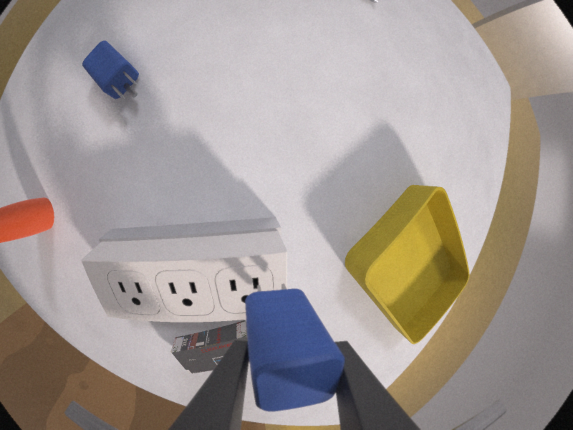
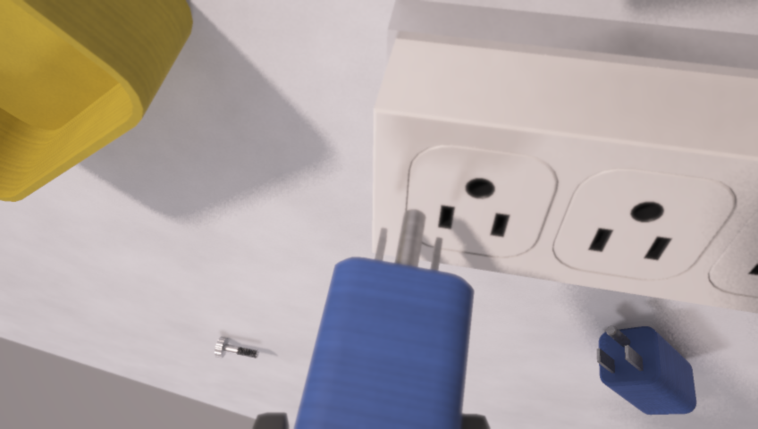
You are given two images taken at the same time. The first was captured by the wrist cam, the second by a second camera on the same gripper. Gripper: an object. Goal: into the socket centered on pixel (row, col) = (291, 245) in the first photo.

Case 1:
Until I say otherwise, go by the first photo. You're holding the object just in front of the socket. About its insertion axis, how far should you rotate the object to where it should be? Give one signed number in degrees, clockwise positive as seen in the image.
-3°
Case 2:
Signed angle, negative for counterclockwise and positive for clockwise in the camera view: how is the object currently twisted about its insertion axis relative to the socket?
3°
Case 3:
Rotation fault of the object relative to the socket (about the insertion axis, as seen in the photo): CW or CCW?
CW
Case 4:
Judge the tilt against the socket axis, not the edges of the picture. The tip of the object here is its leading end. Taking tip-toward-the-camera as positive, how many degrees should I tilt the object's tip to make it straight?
11 degrees
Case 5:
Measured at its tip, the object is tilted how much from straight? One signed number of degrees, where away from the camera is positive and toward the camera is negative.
+11°
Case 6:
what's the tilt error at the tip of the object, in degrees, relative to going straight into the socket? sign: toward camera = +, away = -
-11°
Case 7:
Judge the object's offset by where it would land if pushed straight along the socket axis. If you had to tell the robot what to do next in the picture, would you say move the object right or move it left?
I'd say move it left.
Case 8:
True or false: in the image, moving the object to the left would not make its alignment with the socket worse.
True
